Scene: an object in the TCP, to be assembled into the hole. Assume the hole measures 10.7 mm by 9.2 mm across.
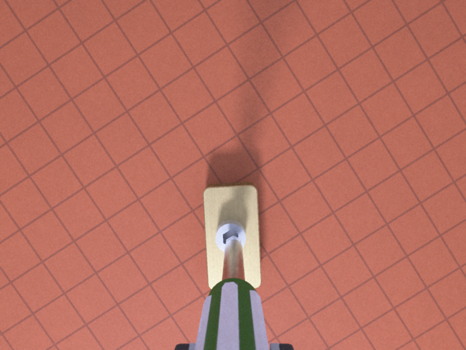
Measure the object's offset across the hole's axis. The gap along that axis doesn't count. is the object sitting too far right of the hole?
yes
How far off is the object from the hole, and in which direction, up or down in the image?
1.2 mm down
